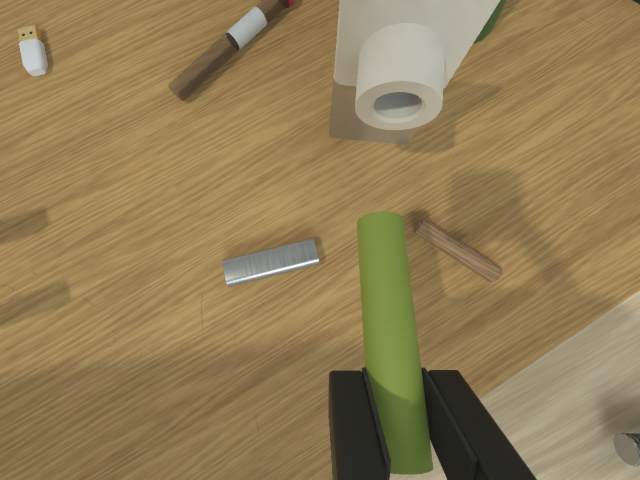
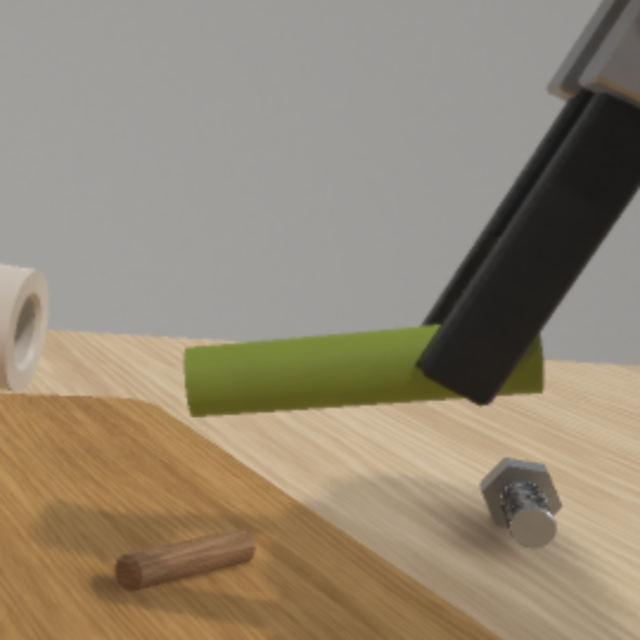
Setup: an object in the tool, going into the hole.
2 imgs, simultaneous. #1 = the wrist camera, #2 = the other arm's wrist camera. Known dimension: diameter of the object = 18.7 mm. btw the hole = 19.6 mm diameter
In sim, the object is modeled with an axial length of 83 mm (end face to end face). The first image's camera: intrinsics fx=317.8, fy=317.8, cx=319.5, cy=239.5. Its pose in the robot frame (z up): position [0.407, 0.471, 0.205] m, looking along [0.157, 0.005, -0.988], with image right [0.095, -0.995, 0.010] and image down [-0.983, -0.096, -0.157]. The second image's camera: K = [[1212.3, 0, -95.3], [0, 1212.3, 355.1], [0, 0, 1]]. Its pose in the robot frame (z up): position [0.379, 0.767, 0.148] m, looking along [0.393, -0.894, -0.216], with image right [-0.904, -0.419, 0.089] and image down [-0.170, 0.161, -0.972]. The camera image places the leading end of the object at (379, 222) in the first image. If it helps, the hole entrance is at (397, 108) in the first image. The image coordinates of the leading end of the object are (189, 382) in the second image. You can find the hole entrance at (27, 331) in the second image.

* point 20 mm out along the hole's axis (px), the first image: (394, 154)
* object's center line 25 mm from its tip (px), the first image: (385, 281)
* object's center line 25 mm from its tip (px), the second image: (287, 374)
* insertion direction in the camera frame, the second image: [-0.90, -0.17, 0.39]
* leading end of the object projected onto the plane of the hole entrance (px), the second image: (22, 352)
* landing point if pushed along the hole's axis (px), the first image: (386, 115)
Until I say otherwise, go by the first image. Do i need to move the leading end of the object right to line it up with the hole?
yes
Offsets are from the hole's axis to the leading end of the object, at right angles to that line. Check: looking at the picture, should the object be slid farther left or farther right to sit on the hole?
Farther right
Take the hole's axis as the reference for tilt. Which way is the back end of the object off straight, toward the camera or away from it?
Toward the camera, by 12.9°.
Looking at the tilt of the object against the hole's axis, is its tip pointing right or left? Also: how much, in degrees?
left, 8.1 degrees
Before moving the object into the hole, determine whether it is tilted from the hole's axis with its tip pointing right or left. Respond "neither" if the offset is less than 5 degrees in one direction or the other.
left
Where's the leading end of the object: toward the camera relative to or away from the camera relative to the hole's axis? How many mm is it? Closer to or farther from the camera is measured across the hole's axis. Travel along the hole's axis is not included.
away, 4.9 mm
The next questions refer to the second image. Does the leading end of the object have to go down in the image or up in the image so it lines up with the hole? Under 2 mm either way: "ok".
up
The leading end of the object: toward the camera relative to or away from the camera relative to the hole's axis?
toward
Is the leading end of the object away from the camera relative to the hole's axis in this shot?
no
